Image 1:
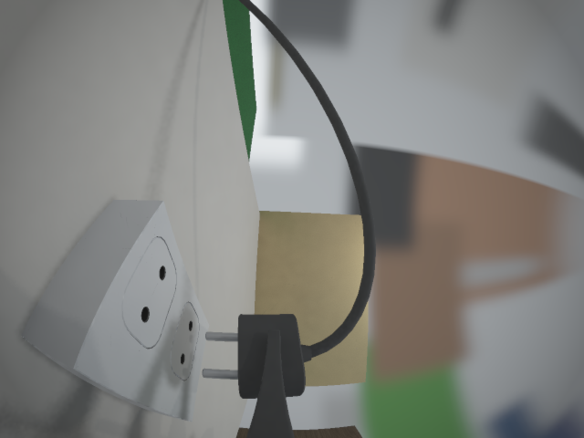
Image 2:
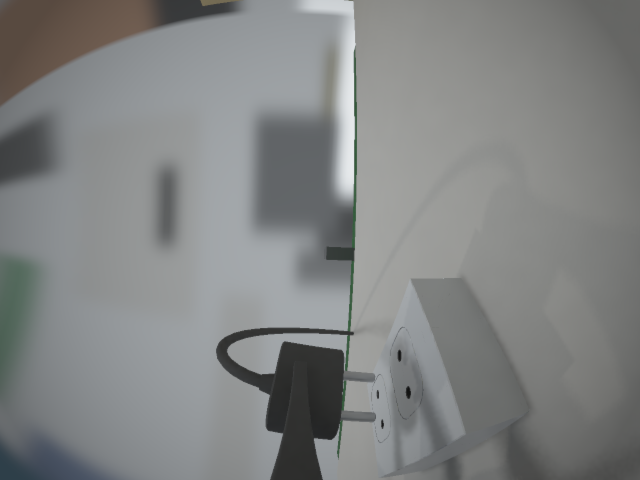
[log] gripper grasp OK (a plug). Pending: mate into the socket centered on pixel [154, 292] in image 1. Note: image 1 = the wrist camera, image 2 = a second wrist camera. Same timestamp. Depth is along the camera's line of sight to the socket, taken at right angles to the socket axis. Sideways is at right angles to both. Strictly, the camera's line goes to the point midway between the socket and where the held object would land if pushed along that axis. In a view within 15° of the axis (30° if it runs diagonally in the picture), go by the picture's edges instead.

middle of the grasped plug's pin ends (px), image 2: (374, 397)
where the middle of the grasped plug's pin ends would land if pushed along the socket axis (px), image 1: (179, 349)
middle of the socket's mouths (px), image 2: (380, 409)
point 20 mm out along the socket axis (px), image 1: (204, 299)
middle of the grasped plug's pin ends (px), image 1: (204, 353)
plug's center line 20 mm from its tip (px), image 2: (327, 393)
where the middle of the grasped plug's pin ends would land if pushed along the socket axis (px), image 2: (402, 394)
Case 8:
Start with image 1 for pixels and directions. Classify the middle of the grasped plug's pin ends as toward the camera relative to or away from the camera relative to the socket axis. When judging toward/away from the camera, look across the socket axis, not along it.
away
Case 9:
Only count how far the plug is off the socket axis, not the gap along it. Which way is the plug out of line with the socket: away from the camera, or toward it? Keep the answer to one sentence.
It is out of line away from the camera.
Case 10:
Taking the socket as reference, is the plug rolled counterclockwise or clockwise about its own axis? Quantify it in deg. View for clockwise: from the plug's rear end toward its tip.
clockwise, 2 deg
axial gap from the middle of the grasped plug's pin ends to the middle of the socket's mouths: 12.5 mm
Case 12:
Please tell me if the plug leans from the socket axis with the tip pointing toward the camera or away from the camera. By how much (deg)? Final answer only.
toward, 6 deg
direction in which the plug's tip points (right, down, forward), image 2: [0.99, 0.16, -0.01]
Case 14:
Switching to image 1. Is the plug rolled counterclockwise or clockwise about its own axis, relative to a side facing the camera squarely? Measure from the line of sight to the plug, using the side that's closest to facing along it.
clockwise
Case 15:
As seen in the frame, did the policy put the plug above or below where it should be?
Below
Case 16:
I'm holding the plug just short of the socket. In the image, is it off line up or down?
down
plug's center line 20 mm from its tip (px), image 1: (248, 355)
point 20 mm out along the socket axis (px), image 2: (344, 411)
